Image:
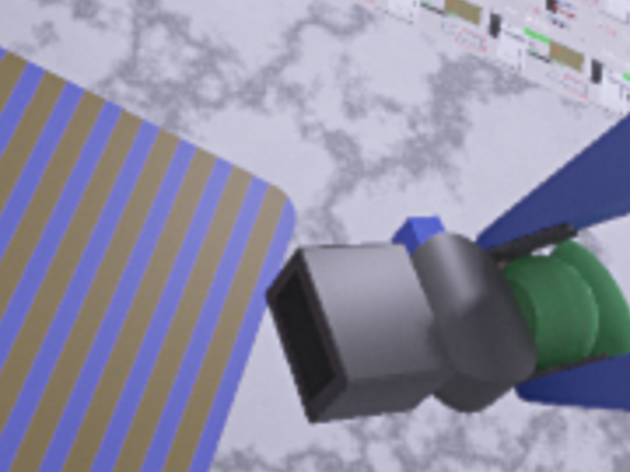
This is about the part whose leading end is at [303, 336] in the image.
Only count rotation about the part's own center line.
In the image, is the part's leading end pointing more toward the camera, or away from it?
toward
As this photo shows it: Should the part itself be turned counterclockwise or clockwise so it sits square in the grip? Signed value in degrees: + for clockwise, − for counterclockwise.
12
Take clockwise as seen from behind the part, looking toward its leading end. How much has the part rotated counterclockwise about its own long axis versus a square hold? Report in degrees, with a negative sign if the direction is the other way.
-12
